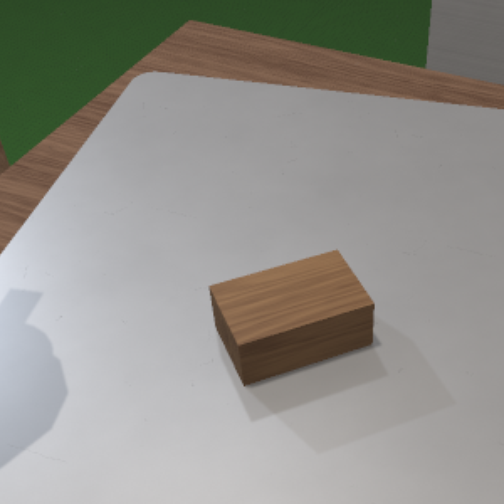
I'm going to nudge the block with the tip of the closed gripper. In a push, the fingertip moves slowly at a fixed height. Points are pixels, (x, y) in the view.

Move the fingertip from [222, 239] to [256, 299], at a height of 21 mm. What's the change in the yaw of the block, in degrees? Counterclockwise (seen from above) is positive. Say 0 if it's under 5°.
21

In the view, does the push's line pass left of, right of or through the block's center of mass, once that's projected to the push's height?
Left of it

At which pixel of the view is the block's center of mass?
[292, 315]

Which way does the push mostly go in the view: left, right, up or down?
down
